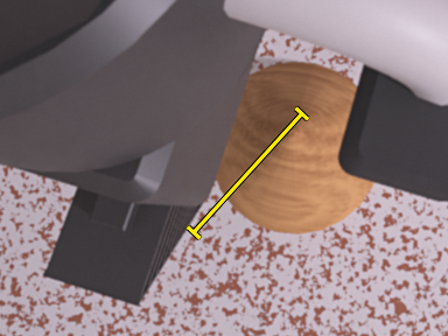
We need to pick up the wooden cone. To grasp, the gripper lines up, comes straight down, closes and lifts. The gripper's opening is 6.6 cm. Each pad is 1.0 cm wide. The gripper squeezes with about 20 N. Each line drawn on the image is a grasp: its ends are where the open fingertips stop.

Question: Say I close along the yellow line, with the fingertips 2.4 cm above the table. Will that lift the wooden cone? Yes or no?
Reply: No
